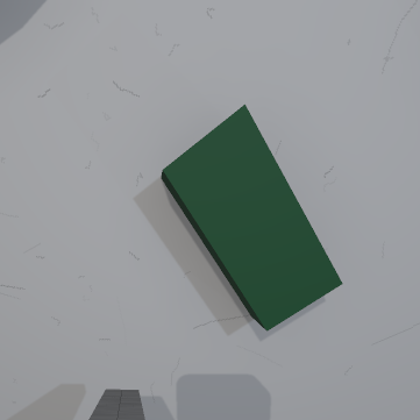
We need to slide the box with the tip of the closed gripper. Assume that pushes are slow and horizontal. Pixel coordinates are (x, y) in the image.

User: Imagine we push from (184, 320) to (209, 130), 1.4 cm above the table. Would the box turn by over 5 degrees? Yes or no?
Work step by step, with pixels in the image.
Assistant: In the image, it goes mostly up.
The center of mass is at (248, 229).
The push's line passes left of the center of mass.
Pushing up, left of the center of mass, turns it clockwise.
Answer: Yes
